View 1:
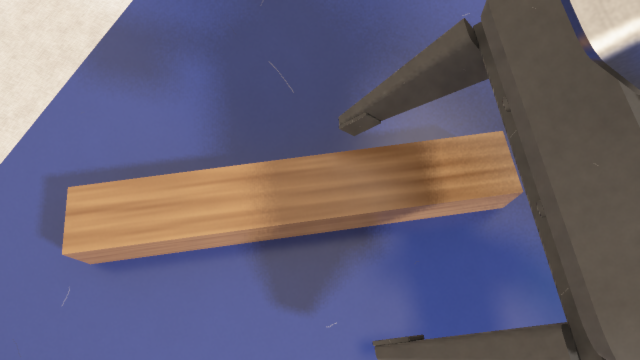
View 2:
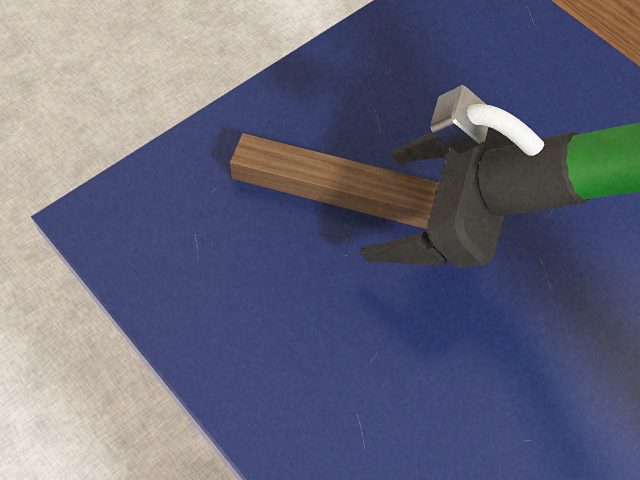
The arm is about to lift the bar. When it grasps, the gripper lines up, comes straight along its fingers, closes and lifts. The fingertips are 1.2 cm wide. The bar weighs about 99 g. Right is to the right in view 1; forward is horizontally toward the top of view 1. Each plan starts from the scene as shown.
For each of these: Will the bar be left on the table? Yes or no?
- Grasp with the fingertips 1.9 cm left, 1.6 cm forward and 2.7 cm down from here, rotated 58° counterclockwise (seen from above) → Yes
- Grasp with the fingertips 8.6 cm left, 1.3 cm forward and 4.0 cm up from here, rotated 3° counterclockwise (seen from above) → Yes
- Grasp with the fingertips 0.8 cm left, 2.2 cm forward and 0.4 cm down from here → Yes
